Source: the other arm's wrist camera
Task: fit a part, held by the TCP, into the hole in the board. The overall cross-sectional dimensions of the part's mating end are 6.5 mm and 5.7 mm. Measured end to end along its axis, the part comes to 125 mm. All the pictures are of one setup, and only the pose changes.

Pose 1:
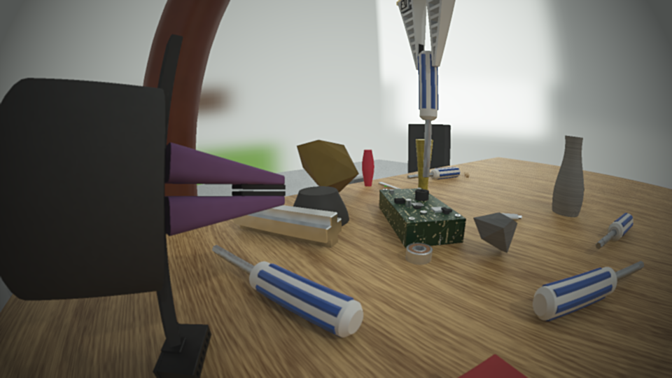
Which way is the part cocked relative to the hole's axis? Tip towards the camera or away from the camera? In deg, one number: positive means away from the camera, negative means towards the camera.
-5
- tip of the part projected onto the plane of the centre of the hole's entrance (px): (425, 191)
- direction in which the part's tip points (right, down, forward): [-0.03, 0.99, 0.16]

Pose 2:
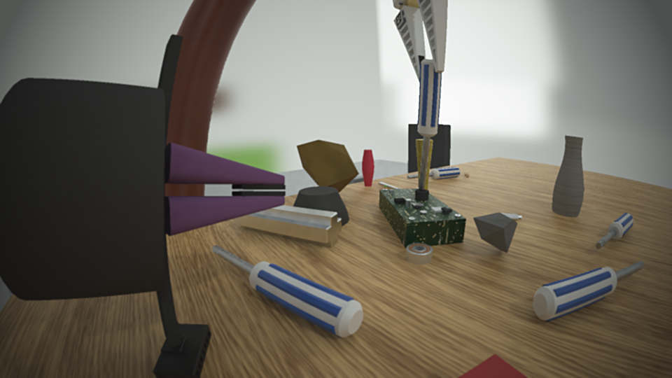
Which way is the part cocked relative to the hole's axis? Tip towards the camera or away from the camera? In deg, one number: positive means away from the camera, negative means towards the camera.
12
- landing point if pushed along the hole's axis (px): (421, 189)
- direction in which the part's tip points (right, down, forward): [0.02, 0.90, 0.44]

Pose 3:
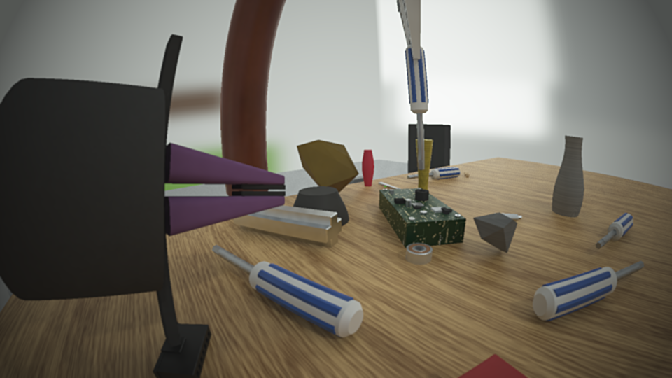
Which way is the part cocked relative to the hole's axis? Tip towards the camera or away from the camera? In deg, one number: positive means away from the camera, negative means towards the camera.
-2
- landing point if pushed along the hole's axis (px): (420, 189)
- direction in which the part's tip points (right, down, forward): [0.05, 0.98, 0.19]
